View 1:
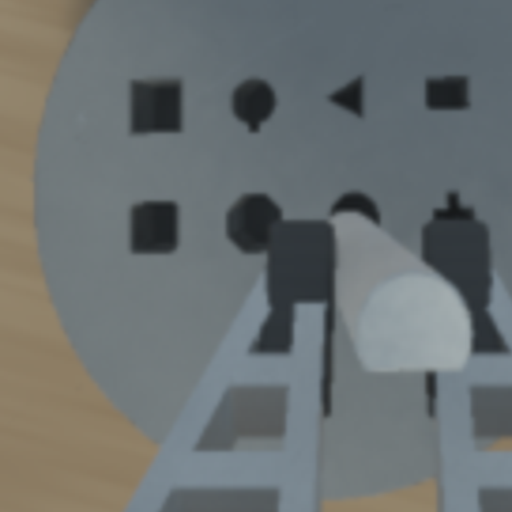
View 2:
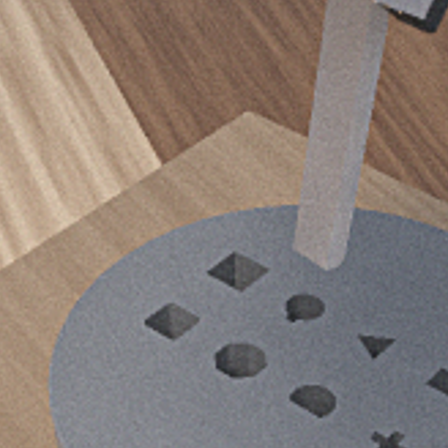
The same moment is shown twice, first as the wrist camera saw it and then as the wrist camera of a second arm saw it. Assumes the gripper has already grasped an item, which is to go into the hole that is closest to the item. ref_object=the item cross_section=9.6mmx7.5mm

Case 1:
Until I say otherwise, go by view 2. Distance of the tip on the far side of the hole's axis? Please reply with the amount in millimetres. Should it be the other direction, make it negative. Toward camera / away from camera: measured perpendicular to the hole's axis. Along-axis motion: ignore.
-1.1

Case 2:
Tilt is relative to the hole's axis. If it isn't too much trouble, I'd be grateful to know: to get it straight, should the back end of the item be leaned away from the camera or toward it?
Away

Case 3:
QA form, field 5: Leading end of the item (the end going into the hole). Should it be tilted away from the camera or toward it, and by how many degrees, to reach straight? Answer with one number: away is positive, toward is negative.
-3.1°

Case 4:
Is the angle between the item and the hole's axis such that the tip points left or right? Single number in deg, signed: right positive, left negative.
-4.4

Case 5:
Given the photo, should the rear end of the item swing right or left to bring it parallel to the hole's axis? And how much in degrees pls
4.4° left

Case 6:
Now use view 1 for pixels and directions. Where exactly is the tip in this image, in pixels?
(348, 243)

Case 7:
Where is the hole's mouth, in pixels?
(354, 218)

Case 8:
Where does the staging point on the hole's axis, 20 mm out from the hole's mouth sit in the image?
(351, 226)

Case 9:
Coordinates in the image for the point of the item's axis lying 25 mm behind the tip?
(359, 259)

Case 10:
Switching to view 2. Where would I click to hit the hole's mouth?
(312, 401)

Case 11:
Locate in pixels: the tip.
(318, 253)

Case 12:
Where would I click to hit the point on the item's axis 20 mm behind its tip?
(333, 162)

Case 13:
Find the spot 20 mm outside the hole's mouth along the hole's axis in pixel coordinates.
(317, 328)

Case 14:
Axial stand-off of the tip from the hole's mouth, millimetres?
38.8 mm

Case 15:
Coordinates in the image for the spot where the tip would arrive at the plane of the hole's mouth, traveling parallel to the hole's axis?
(309, 404)

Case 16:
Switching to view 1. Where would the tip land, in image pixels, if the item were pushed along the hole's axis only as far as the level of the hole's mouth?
(354, 225)

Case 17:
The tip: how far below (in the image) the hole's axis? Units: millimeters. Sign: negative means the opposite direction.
1.3

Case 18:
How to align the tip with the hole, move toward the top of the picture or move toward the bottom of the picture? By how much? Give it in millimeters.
1.3 mm up
